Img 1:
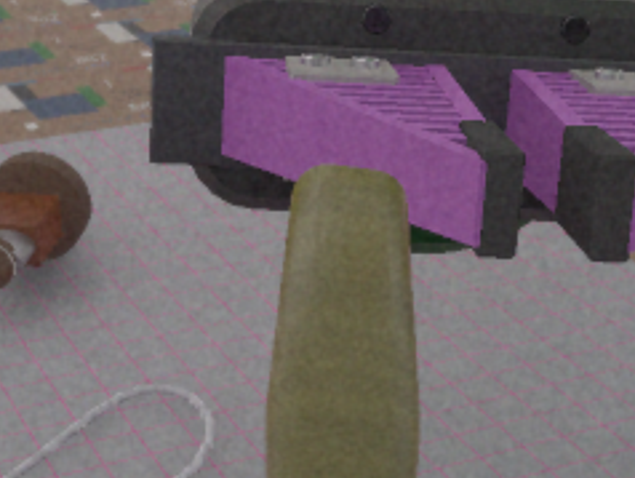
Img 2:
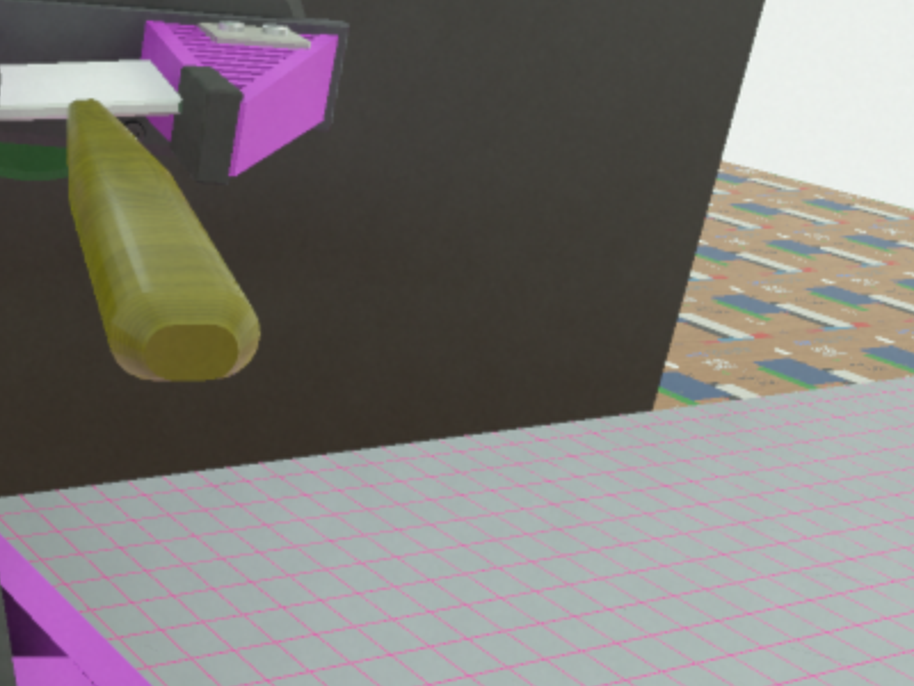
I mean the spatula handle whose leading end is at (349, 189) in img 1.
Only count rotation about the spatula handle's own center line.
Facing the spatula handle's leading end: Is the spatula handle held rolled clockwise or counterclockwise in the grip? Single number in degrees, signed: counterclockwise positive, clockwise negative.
+7

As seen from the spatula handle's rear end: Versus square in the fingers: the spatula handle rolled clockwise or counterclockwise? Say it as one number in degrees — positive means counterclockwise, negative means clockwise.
-7

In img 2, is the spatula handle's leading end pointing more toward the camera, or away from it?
toward
